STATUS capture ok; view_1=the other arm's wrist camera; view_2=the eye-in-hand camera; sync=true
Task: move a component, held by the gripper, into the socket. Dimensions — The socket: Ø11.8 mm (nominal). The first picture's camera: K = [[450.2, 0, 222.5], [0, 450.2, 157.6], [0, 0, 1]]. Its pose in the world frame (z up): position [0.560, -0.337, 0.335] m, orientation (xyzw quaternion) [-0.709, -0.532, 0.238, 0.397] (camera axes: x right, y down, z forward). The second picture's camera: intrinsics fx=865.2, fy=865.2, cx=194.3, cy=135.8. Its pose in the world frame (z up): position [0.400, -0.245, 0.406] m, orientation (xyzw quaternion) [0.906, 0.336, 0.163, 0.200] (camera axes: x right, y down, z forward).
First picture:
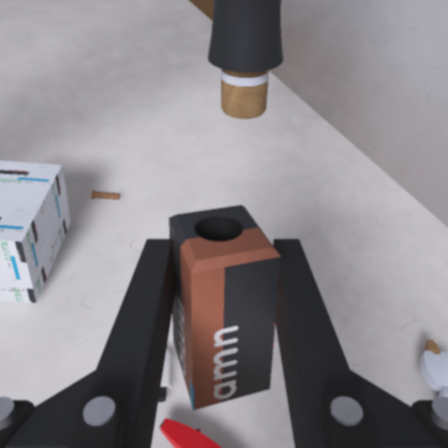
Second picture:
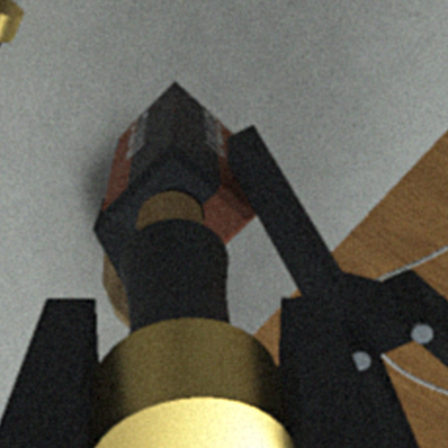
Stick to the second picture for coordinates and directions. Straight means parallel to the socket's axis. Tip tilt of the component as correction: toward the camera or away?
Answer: As correction, the tip should be tilted 8° away from the camera.
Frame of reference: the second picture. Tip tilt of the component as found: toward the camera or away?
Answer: As found, the tip is tilted 8° toward the camera.
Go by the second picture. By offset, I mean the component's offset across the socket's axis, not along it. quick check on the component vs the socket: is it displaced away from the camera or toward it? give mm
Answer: toward the camera, 12.8 mm
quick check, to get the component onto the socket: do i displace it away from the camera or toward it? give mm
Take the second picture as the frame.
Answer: away from the camera, 12.8 mm
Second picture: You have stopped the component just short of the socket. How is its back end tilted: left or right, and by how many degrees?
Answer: Right, 4°
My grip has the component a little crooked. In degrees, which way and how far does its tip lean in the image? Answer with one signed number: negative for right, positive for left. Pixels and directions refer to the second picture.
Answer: 4°
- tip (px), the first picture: (243, 108)
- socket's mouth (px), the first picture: (218, 227)
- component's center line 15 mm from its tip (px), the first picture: (245, 50)
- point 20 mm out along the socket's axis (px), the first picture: (219, 154)
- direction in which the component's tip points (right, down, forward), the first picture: [0.00, 0.84, 0.54]
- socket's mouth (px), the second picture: (174, 214)
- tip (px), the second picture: (170, 217)
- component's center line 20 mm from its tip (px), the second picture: (176, 290)
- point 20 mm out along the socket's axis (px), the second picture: (173, 261)
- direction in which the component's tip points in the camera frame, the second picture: [-0.08, -0.48, 0.87]
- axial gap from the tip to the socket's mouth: 27.6 mm
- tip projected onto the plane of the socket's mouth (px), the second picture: (172, 158)
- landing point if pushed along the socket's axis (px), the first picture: (240, 205)
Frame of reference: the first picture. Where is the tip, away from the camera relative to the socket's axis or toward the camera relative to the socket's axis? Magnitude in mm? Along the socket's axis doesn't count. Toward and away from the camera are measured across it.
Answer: 11.6 mm away
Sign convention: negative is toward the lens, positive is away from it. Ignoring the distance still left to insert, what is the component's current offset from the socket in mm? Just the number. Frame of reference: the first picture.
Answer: 11.6
